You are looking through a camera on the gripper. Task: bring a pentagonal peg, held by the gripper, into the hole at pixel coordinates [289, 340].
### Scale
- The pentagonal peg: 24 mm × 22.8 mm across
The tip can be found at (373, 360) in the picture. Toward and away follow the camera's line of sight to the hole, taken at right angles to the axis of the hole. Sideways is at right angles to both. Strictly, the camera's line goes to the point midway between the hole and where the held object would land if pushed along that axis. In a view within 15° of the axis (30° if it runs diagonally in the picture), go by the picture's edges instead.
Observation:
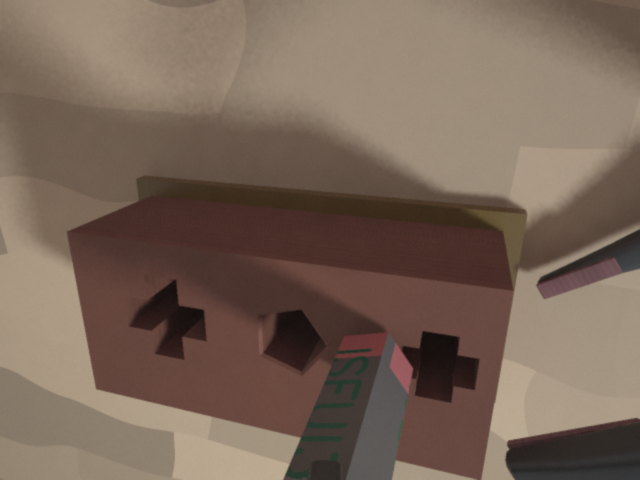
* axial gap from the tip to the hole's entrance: 0.1 cm
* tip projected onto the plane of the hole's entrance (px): (374, 359)
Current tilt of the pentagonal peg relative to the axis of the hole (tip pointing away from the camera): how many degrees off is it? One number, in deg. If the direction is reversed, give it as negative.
-3
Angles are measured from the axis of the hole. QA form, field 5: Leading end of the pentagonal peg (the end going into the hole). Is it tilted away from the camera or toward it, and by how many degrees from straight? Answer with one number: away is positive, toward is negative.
-3°
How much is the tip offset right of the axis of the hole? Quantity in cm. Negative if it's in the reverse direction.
+2.8
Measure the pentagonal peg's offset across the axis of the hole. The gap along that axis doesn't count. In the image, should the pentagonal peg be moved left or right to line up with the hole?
Left
